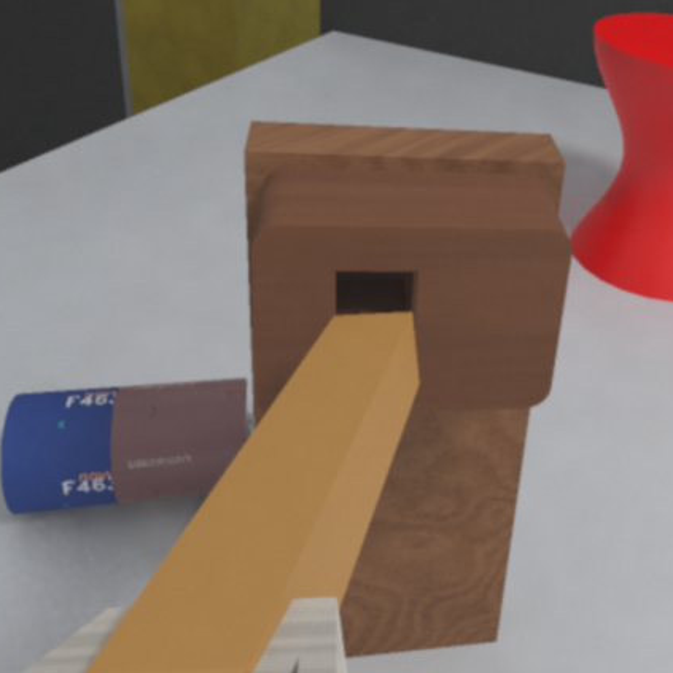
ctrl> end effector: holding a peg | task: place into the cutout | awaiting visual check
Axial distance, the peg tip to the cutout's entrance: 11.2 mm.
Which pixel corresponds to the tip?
(377, 349)
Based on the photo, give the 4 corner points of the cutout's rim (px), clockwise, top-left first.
(335, 273), (414, 273), (410, 336), (334, 337)
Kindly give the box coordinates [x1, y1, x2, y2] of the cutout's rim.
[334, 273, 414, 337]
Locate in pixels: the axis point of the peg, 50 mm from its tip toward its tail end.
(282, 536)
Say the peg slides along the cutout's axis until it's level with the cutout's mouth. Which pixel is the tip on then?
(375, 310)
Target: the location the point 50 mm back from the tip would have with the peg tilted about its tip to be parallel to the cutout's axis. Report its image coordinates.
(393, 614)
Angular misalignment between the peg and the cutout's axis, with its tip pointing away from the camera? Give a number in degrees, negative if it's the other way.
+14
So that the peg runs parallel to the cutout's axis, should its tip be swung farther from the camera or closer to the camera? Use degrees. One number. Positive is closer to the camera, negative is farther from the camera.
+14
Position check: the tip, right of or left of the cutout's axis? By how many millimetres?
right, 0.1 mm
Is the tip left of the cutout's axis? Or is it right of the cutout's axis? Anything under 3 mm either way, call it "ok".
ok
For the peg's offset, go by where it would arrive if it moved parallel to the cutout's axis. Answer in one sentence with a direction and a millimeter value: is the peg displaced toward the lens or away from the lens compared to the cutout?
It is displaced 1.0 mm away from the lens.
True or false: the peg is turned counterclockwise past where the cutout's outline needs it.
True
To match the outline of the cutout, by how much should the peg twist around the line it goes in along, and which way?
Clockwise, 9°.
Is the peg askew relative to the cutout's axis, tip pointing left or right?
right
